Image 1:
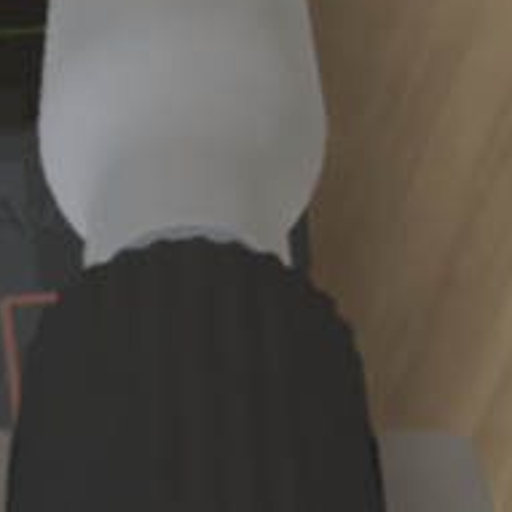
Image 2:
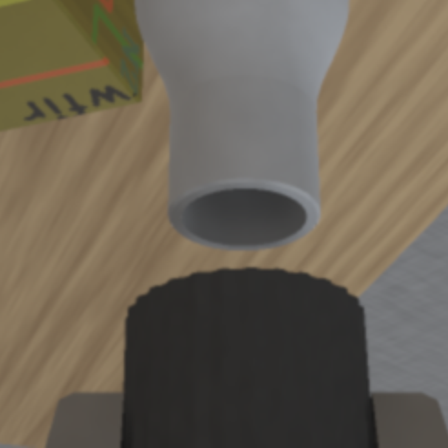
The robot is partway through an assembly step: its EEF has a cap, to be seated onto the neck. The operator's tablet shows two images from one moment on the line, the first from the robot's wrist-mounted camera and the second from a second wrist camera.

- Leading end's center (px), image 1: (192, 385)
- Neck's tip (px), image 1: (189, 314)
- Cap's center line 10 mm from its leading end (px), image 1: (194, 493)
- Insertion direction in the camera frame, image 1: [-0.02, -0.34, 0.94]
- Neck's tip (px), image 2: (244, 218)
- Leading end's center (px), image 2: (245, 319)
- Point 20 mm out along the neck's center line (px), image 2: (246, 445)
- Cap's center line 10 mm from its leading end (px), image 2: (247, 436)
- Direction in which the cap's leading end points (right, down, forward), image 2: [-0.02, -0.80, 0.60]
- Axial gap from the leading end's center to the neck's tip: 9 mm
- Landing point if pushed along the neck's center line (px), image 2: (244, 223)
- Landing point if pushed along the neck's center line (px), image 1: (189, 301)
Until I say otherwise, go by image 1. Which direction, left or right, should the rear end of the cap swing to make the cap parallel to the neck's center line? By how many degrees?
Right, 1 degree
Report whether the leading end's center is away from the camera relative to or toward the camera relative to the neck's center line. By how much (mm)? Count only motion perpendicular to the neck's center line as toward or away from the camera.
Toward, 1 mm
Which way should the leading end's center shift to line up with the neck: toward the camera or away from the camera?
Away
